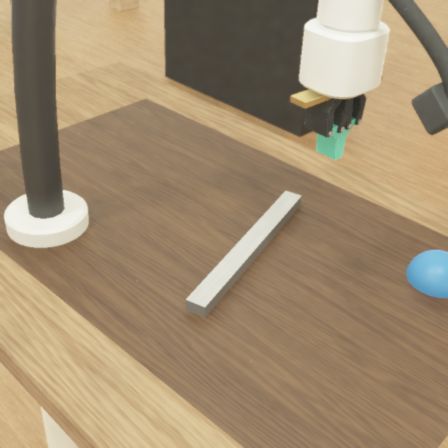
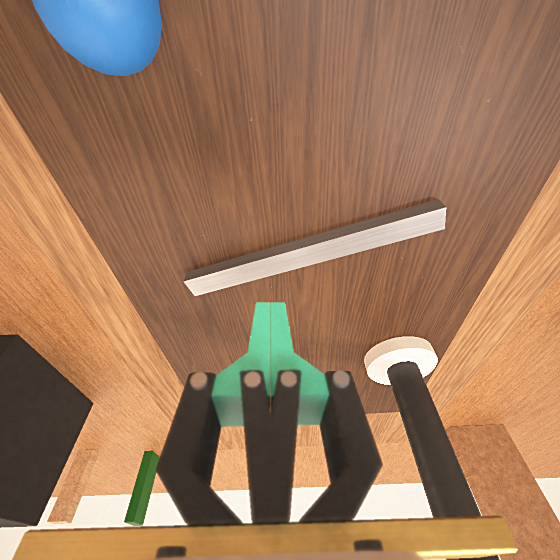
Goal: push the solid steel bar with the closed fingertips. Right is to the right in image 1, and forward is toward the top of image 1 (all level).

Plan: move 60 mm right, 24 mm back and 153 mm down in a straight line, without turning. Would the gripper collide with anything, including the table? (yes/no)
yes
